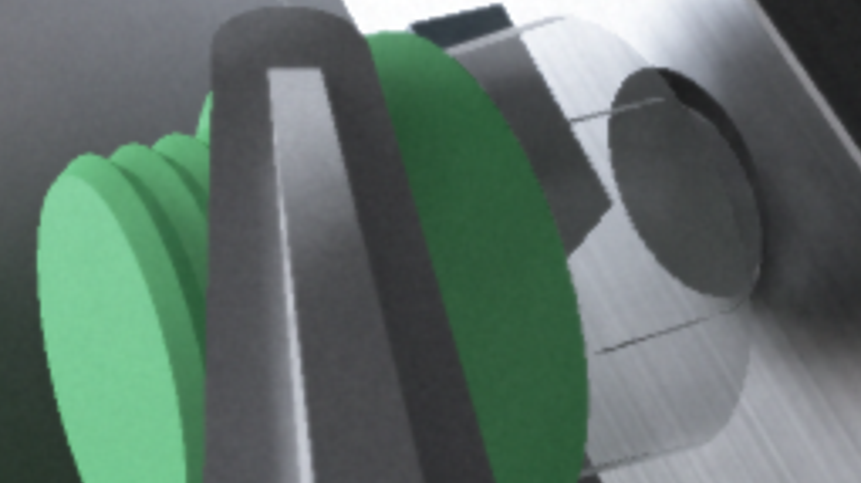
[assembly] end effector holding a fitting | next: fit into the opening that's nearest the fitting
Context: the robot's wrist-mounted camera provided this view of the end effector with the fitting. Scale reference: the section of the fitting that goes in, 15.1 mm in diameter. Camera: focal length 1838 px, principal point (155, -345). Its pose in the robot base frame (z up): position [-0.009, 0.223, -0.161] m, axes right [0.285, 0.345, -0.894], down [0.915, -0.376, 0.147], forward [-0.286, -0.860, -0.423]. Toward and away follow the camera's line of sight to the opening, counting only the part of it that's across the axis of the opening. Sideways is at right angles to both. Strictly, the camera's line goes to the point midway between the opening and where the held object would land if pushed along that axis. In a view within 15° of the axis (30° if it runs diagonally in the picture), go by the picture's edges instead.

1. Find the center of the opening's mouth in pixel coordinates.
(683, 180)
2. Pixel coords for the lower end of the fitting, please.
(690, 203)
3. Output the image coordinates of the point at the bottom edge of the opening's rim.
(731, 296)
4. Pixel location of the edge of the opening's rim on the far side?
(622, 203)
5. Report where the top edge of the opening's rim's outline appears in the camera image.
(637, 70)
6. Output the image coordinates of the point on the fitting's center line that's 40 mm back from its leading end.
(177, 349)
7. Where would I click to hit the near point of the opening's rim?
(751, 156)
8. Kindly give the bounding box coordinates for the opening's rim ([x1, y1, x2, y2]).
[607, 67, 767, 297]
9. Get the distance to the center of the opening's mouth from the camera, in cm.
14.2 cm
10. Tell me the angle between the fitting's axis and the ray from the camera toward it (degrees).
55°
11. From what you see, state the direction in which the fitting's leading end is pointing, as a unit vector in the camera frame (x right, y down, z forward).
[0.91, -0.11, 0.39]
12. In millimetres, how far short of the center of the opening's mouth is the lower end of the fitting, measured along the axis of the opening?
0.5 mm
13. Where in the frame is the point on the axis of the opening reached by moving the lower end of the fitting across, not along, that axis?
(677, 182)
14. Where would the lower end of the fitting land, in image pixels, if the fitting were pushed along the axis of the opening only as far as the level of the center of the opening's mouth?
(696, 201)
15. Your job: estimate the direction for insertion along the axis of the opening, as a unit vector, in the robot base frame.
[0.00, 0.00, -1.00]
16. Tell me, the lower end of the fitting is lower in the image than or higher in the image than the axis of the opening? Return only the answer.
Lower
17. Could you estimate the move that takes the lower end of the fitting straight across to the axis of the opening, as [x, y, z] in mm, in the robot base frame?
[-1.6, -0.5, 0.0]
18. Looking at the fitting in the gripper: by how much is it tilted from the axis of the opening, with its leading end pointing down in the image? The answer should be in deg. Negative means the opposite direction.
+3
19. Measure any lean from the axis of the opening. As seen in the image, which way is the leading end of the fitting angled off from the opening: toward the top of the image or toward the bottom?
bottom
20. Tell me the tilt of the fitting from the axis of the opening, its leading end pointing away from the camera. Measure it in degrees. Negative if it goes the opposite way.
-1
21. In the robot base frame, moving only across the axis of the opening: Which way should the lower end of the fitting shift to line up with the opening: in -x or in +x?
-x
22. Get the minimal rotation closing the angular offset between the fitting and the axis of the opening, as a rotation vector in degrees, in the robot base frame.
[-1, 3, 0]
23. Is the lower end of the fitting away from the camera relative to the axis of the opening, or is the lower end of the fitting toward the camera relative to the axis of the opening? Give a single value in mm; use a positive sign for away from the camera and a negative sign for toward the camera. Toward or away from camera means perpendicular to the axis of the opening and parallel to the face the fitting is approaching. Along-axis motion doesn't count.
-0.4
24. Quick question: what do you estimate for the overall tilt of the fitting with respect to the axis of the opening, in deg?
3°
